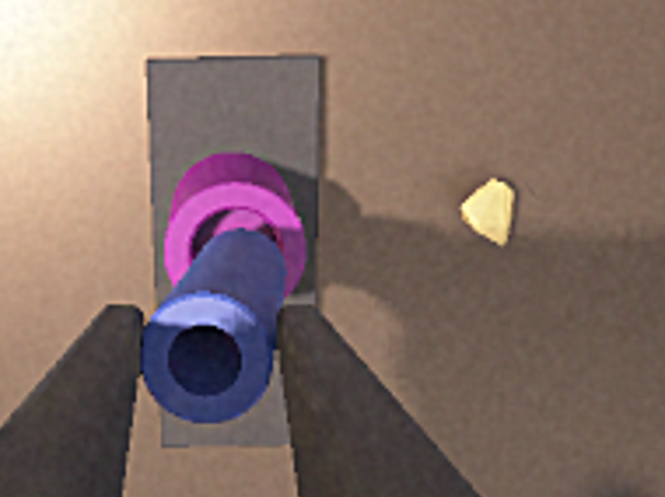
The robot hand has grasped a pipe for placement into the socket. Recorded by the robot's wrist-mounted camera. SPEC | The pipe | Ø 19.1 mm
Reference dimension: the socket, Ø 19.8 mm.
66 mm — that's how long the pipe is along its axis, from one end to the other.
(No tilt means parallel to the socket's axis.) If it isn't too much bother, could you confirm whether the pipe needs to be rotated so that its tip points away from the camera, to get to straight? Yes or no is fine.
No
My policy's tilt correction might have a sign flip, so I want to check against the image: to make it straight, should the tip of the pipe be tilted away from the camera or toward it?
The tip should be tilted toward the camera.
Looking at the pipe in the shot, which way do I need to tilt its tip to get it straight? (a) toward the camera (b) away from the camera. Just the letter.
a
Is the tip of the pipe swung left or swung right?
It's swung right.
